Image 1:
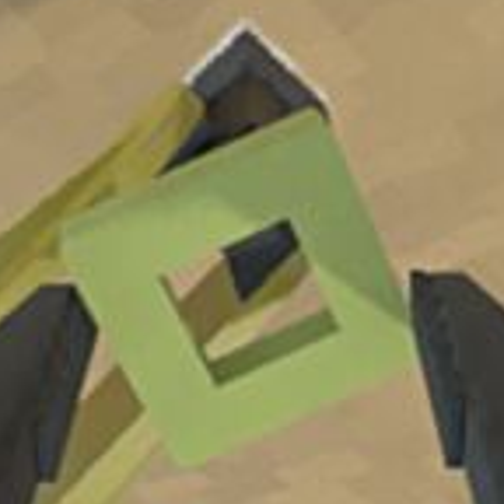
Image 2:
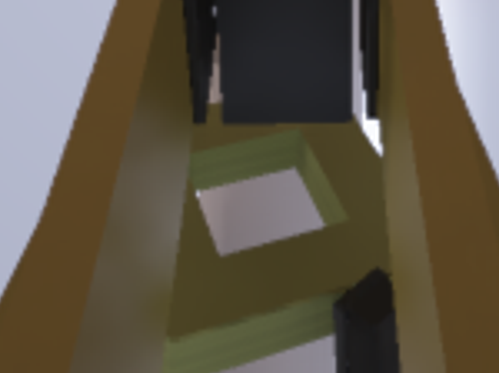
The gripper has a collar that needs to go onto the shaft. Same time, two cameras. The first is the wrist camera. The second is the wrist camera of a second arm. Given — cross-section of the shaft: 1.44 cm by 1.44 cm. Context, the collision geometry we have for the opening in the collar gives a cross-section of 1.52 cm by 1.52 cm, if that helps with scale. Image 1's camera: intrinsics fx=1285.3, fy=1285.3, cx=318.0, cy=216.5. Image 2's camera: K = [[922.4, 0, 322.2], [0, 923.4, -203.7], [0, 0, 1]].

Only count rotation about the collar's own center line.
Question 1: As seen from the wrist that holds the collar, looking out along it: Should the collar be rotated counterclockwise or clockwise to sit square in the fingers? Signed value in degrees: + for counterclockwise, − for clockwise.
-21
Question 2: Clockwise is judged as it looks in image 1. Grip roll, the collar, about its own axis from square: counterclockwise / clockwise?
Counterclockwise
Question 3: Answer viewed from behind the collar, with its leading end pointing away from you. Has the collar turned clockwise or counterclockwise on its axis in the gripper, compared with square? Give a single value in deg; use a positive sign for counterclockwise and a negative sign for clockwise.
21
